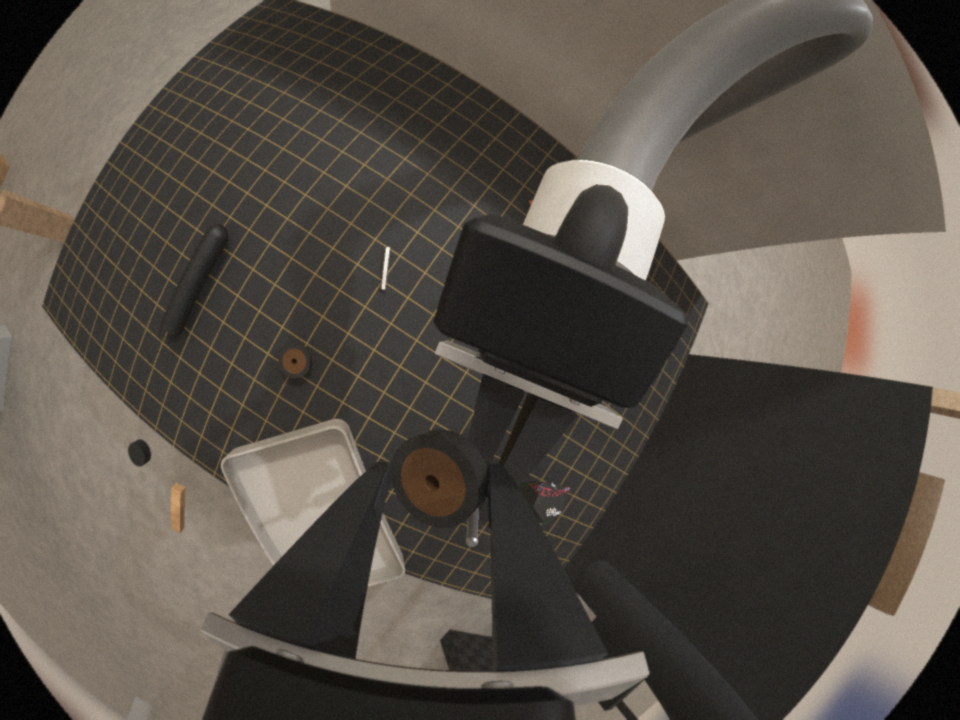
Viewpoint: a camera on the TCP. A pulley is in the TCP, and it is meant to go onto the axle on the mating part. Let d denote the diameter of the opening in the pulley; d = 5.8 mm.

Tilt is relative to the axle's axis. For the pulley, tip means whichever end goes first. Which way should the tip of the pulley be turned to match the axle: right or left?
Left
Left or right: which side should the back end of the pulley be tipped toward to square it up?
Right
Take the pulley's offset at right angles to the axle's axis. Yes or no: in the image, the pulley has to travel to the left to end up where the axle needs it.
No
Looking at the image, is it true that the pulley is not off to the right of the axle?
Yes
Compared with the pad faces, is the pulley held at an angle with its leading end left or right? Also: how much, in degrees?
right, 21.3°
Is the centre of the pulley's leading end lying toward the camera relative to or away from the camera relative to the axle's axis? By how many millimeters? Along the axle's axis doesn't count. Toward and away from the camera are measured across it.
toward, 34.0 mm
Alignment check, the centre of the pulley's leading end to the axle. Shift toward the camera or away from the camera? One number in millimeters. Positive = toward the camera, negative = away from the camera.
-34.0
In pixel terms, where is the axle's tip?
[471, 543]
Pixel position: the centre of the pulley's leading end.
[445, 474]
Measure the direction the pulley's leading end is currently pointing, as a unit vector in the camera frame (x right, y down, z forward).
[0.37, -0.03, 0.93]
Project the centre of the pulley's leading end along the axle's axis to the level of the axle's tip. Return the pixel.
[448, 464]
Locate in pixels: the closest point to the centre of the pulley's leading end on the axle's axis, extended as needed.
[471, 556]
